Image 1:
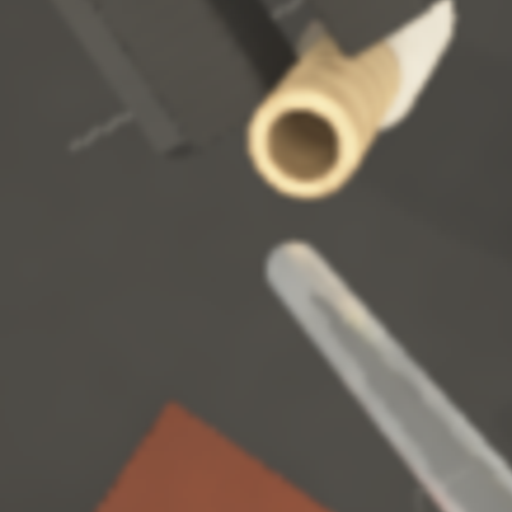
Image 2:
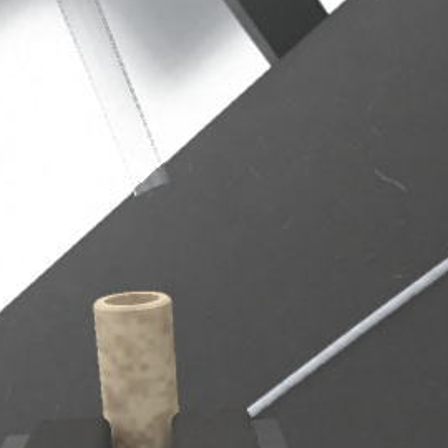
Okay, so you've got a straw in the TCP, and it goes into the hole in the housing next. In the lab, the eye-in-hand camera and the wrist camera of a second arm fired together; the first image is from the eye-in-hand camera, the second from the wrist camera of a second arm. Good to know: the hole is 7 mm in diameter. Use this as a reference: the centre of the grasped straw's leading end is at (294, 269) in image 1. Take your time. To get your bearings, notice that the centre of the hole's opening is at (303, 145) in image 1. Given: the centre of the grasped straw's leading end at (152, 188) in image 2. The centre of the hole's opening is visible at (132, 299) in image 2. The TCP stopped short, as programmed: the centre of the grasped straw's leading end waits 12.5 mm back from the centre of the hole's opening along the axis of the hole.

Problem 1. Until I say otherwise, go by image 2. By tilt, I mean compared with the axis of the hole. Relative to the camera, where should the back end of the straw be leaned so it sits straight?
Toward the camera
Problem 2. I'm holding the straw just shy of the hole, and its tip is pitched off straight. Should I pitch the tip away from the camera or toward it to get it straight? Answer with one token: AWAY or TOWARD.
AWAY
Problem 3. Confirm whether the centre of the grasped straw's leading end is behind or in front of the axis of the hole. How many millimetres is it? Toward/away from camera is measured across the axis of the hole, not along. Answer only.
7 mm behind
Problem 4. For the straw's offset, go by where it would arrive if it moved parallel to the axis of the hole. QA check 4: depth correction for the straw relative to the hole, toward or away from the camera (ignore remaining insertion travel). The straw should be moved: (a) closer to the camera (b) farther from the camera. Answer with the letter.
a
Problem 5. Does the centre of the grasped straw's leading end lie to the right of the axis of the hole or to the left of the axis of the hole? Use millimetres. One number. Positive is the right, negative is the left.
4
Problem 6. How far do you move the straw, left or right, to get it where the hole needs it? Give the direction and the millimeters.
4 mm left
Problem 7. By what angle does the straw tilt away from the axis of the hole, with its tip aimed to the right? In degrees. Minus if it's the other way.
19
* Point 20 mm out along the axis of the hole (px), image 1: (263, 201)
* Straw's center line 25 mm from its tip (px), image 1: (344, 330)
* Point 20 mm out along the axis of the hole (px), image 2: (118, 129)
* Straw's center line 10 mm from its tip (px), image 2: (121, 111)
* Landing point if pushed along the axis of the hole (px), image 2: (159, 286)
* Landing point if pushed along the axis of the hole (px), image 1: (317, 231)
